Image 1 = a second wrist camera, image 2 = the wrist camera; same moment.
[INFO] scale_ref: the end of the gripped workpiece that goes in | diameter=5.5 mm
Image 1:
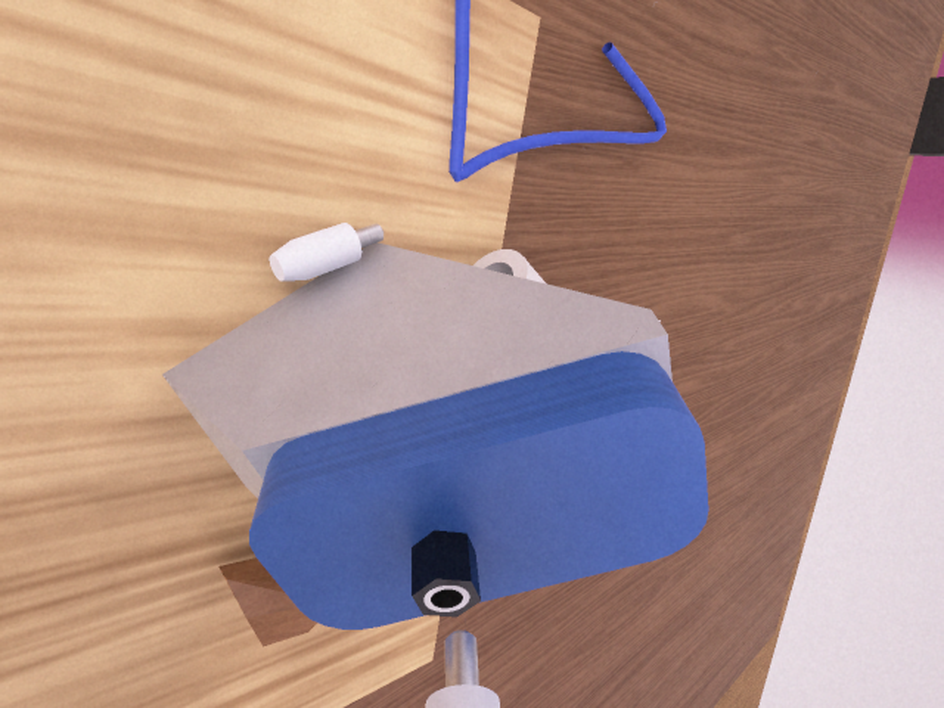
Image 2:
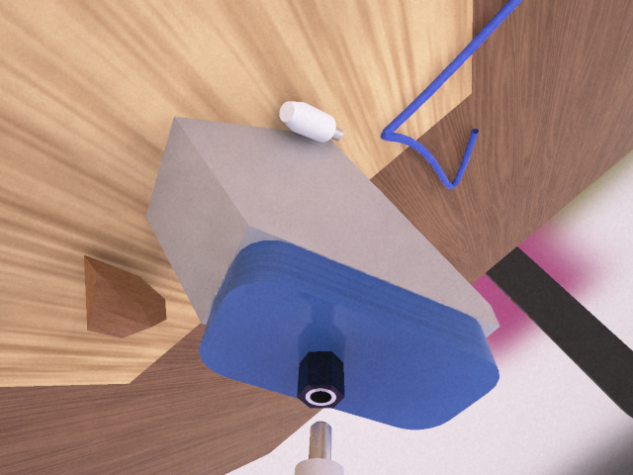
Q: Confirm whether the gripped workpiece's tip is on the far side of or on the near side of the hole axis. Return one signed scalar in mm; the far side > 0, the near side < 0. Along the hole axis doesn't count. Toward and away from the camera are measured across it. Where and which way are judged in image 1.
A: 2.0

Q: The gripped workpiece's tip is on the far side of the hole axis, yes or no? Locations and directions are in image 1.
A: Yes

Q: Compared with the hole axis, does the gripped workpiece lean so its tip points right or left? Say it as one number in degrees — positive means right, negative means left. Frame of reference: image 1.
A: 2
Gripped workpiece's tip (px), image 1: [460, 636]
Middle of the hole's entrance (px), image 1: [446, 598]
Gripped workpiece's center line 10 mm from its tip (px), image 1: [462, 696]
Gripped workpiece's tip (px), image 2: [321, 425]
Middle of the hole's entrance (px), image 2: [320, 397]
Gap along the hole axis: 6.1 mm
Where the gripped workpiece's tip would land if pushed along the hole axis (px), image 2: [321, 402]
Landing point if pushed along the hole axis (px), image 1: [458, 604]

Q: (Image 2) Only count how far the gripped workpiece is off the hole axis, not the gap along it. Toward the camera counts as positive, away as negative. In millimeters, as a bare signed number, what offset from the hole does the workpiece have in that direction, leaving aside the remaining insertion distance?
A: -2.8

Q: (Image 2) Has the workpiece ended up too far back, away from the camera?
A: Yes

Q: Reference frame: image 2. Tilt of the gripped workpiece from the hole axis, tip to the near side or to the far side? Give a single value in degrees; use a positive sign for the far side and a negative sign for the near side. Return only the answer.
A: 2
